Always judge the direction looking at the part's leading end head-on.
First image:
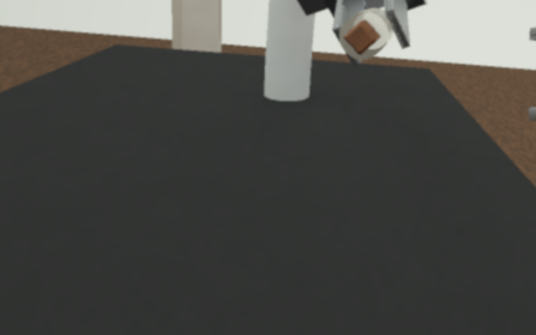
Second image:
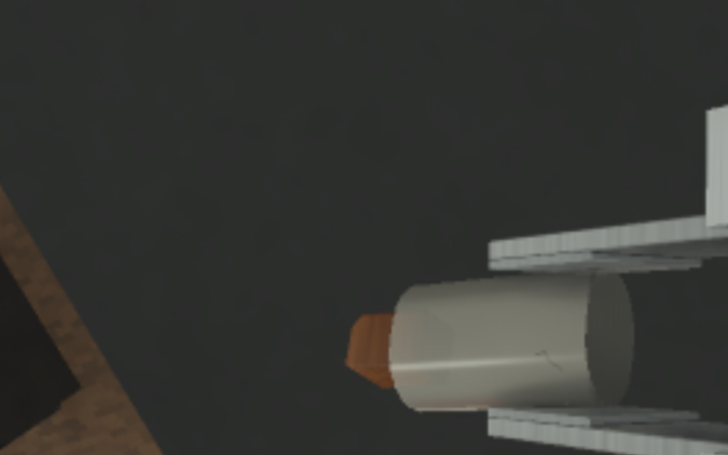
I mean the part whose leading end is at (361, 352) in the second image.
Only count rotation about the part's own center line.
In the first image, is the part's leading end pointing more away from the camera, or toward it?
Toward

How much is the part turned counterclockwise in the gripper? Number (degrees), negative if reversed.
22

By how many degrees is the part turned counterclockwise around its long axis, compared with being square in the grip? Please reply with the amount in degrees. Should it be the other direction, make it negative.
22
